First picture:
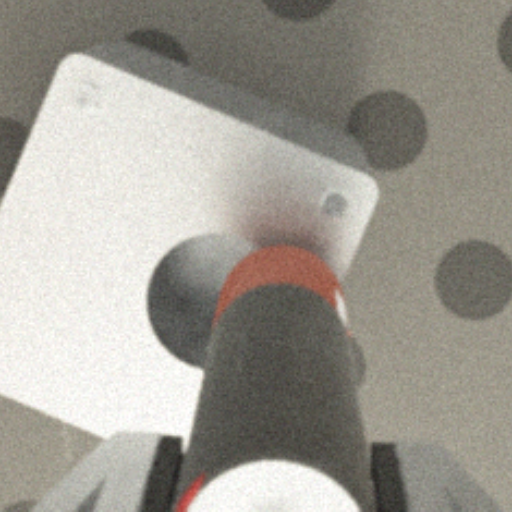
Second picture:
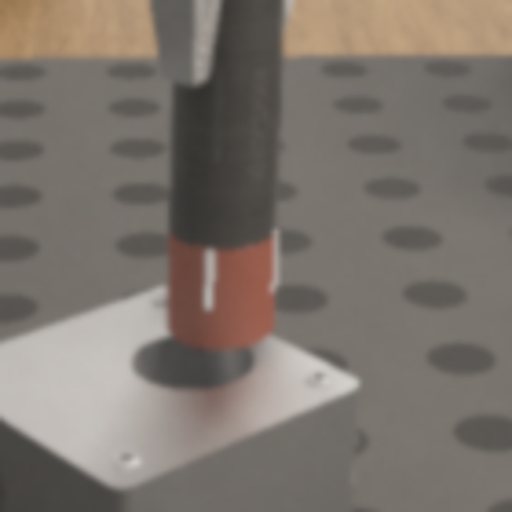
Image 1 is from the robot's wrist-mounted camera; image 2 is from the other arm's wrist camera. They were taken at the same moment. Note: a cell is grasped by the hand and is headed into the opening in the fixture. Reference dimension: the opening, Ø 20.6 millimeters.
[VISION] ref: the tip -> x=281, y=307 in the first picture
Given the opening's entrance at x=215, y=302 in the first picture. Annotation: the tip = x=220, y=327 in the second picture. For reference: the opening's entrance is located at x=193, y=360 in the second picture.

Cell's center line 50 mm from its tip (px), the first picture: x=276, y=472
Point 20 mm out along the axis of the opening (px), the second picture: x=195, y=250
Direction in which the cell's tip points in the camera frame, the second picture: [-0.06, 0.97, 0.25]
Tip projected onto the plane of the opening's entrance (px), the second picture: x=220, y=337
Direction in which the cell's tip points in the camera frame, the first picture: [0.02, -0.02, 1.00]
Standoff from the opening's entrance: 1.8 mm
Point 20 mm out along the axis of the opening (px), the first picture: x=203, y=351
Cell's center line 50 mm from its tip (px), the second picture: x=227, y=50
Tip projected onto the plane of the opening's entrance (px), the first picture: x=281, y=303
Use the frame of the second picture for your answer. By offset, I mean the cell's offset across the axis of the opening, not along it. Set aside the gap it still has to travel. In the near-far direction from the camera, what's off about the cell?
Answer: It's too far from the camera.
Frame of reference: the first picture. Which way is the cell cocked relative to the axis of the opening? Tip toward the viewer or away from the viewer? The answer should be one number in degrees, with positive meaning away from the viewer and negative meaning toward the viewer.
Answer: 0
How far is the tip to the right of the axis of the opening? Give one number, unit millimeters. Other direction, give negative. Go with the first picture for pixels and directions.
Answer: 9.8
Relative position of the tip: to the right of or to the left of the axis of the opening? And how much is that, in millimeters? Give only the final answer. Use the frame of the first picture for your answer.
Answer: Right, 9.8 mm
